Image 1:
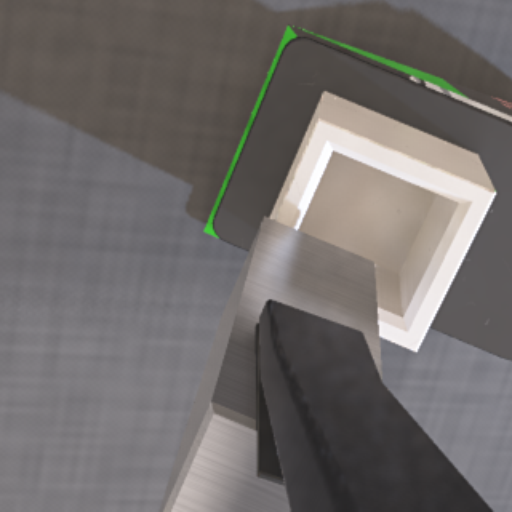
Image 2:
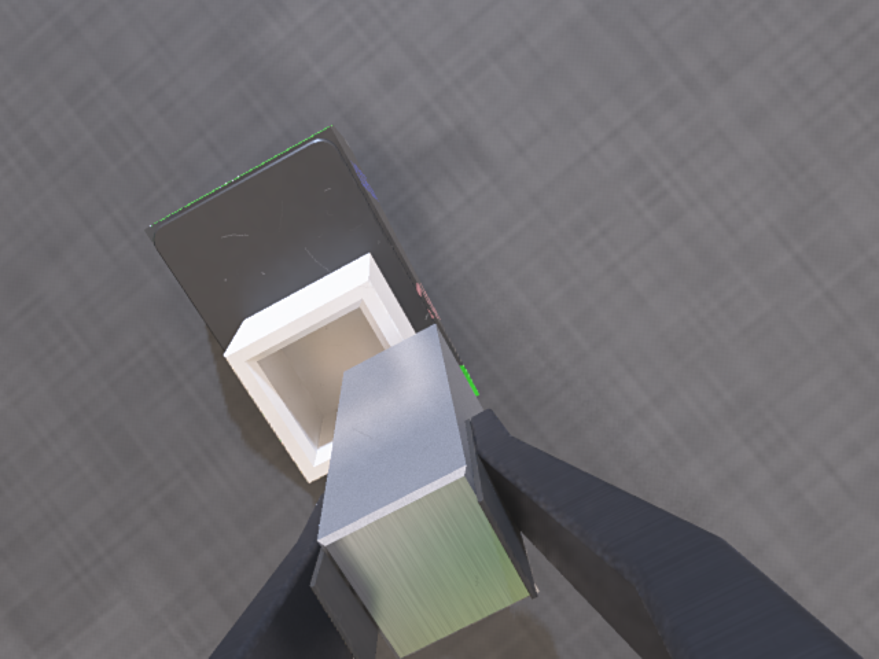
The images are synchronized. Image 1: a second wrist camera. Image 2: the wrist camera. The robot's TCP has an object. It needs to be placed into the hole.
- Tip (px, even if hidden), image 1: (296, 287)
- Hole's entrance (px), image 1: (368, 238)
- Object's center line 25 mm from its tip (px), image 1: (289, 338)
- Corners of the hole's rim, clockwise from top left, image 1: (332, 152), (460, 205), (403, 321), (280, 270)
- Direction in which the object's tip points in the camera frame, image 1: [0.10, -0.23, 0.97]
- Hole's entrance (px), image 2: (337, 385)
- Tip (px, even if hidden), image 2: (414, 389)
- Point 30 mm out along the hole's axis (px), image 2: (330, 435)
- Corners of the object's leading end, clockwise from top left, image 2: (349, 371), (433, 327), (477, 405), (395, 447)
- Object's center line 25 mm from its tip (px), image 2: (417, 428)
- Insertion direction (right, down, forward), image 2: [-0.08, -0.30, 0.95]
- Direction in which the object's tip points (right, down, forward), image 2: [-0.07, -0.29, 0.96]
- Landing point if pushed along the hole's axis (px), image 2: (413, 387)
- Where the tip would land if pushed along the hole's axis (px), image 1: (297, 285)
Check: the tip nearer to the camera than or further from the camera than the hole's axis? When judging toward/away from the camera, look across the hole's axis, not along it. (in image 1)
Further
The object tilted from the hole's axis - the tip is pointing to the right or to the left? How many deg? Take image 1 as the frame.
1° left
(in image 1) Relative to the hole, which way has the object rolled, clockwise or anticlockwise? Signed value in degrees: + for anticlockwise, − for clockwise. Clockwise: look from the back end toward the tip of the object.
0
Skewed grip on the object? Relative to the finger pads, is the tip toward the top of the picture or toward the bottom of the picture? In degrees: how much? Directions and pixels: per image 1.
0°
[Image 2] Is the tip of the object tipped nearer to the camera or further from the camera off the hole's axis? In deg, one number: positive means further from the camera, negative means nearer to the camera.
0
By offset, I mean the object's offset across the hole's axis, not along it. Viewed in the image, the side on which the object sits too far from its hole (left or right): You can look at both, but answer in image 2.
Right
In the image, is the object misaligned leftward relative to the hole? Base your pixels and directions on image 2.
No
